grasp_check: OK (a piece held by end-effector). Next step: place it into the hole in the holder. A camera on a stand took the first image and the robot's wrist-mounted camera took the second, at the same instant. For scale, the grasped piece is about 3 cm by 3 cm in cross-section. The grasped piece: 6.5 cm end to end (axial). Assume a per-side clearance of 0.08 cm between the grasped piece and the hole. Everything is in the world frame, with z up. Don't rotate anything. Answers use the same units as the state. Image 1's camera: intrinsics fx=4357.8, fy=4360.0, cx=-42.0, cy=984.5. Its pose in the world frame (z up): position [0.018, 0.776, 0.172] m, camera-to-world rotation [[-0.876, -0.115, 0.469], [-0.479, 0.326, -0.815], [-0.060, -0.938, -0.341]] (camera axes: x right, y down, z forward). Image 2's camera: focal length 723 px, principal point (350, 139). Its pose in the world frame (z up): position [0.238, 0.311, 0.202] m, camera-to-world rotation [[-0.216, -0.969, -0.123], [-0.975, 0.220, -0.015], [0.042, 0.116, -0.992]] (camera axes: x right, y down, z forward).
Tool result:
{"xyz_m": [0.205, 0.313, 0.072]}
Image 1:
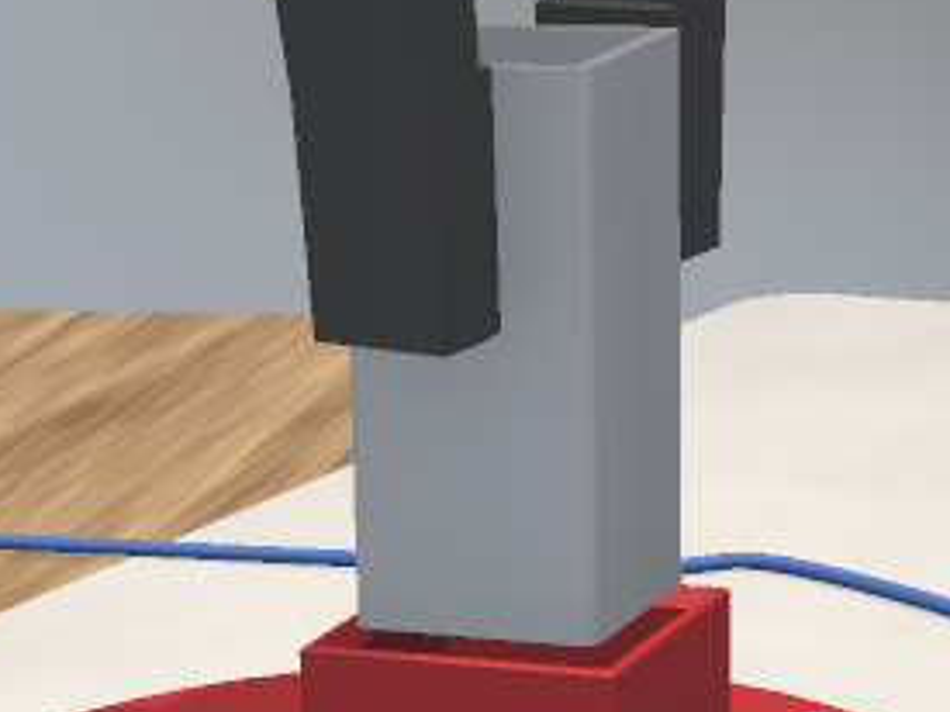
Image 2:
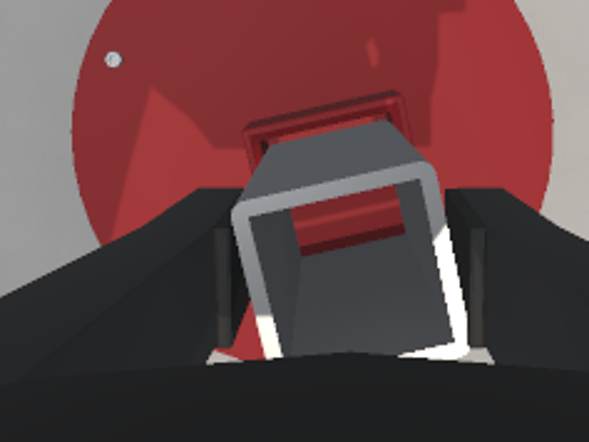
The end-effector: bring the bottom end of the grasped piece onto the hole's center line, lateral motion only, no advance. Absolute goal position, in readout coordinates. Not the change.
[0.205, 0.313, 0.072]
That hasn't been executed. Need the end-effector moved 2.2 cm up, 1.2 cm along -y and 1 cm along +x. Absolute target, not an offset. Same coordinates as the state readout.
[0.215, 0.301, 0.094]
